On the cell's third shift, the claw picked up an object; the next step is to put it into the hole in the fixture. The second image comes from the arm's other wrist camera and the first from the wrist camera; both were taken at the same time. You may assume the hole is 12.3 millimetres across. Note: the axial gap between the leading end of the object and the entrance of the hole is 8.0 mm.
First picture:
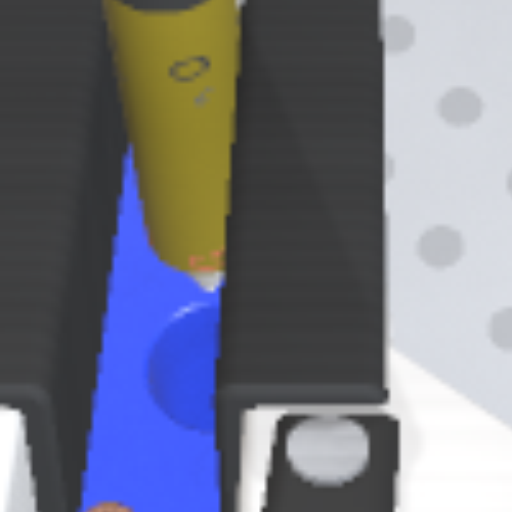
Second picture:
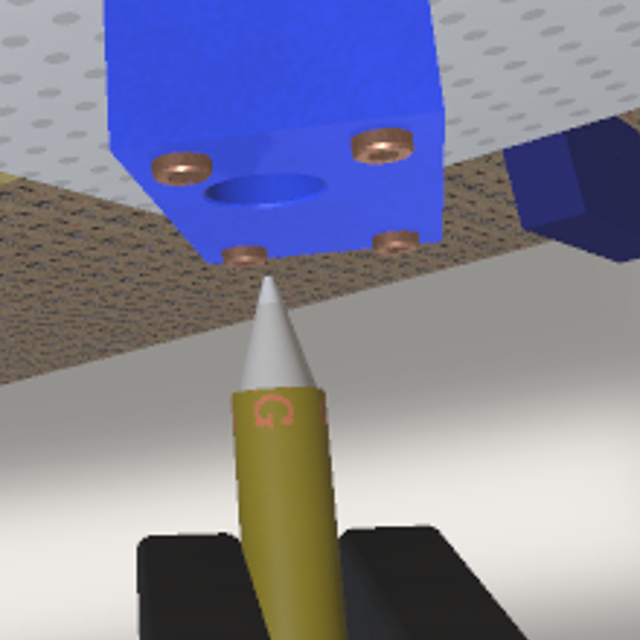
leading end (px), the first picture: [210, 287]
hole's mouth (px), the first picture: [215, 365]
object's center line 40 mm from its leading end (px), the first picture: [176, 36]
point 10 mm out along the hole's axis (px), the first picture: [207, 317]
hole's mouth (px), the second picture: [265, 191]
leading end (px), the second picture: [268, 277]
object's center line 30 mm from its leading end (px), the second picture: [293, 590]
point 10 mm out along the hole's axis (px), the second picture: [273, 288]
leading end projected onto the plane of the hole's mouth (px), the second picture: [262, 201]
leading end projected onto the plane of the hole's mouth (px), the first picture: [216, 326]
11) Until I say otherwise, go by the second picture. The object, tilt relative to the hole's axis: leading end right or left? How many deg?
right, 0.4°
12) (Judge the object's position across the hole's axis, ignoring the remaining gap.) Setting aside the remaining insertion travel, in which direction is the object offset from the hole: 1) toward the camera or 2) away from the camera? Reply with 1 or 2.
2
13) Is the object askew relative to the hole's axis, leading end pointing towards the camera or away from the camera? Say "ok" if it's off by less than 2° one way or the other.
ok
